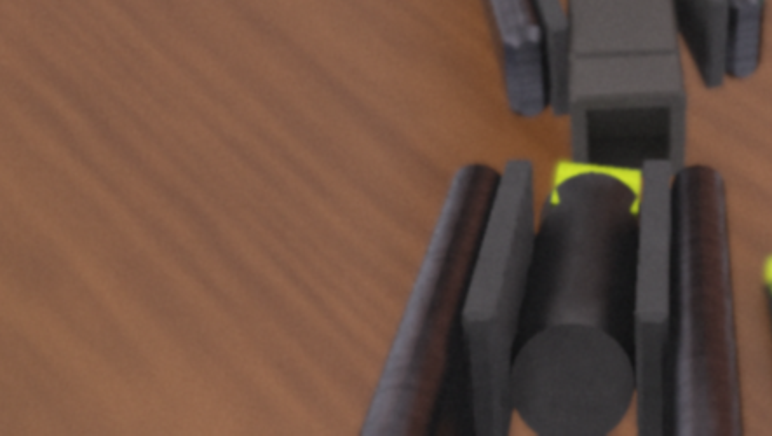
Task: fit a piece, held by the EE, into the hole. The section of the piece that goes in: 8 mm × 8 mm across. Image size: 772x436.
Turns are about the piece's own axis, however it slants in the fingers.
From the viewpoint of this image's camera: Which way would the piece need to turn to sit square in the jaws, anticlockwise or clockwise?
anticlockwise

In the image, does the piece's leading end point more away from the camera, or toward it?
away
